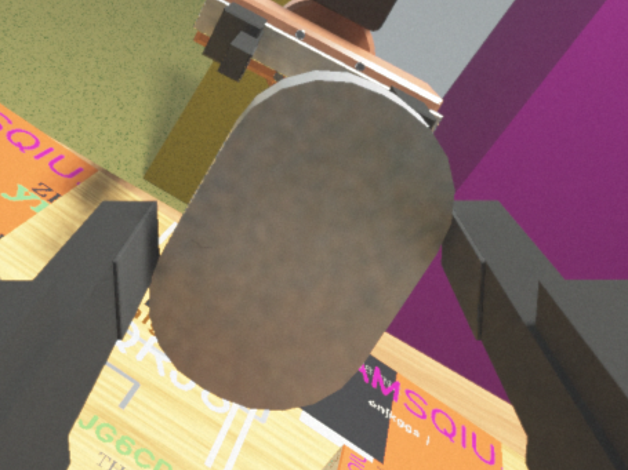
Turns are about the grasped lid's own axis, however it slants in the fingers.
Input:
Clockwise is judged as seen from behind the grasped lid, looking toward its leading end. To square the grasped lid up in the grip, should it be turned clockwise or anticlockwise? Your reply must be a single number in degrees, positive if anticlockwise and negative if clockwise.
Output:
31
